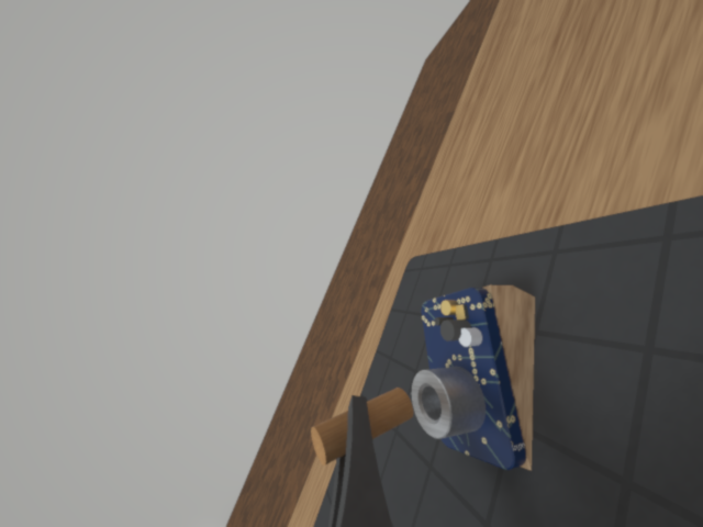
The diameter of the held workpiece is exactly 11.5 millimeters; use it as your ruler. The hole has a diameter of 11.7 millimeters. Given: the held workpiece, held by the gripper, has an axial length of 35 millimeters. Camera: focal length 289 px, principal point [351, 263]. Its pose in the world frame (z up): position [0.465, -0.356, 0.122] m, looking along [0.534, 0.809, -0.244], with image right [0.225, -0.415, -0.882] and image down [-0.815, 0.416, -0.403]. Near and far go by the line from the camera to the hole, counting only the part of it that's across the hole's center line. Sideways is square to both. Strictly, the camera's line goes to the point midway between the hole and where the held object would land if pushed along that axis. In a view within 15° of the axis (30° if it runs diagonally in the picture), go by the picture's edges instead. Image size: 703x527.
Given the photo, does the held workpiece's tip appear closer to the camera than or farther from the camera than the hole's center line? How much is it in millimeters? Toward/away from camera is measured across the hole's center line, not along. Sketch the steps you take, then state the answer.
Tip at [403, 403], hole at [428, 403]
Gap along the axis ≈ 7.5 mm
Pushed straight in, it lands at [419, 400]
Its miss has a component of 8.6 px farther from the camera
Scale that way ≈ 1.48 px/mm
Offset = 8.6 / 1.48 = 5.8 mm
=> 5.8 mm farther
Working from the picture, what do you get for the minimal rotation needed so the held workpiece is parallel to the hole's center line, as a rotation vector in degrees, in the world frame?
[-1, 13, -1]
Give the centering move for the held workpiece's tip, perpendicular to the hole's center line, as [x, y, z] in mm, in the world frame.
[-1.1, -5.9, -0.1]
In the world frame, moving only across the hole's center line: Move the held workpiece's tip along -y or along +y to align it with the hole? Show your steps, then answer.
Move down in the image ≈ 1.5 mm, along [-0.93, -0.07, -0.37]
Move farther from the camera ≈ -5.8 mm, along [-0.04, 1.00, -0.07]
y: 1.5 × -0.07 + -5.8 × 1.0 = -5.9 mm
=> -y
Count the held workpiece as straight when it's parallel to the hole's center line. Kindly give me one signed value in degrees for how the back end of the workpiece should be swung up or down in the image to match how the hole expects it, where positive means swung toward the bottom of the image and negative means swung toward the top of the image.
-13°
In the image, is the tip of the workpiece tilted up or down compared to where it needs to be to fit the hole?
up
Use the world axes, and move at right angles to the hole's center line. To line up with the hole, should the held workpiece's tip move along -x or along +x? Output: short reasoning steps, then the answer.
Move down in the image ≈ 1.5 mm, along [-0.93, -0.07, -0.37]
Move farther from the camera ≈ -5.8 mm, along [-0.04, 1.00, -0.07]
x: 1.5 × -0.93 + -5.8 × -0.04 = -1.2 mm
=> -x
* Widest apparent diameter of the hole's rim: 35 px
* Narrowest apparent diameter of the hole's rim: 18 px
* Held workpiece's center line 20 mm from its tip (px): [358, 425]
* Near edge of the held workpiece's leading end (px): [411, 401]
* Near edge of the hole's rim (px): [438, 401]
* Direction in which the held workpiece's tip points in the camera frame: [0.86, -0.15, 0.49]
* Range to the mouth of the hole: 12.3 cm
